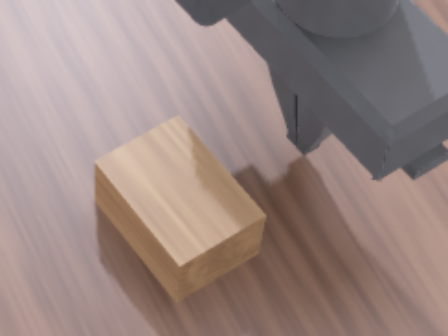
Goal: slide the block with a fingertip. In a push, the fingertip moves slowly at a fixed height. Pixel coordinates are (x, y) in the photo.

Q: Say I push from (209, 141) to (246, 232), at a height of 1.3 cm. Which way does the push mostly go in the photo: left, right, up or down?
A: down

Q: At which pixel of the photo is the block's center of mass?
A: (177, 207)

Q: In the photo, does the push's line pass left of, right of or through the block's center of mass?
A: Right of it

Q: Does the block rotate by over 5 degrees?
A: Yes.
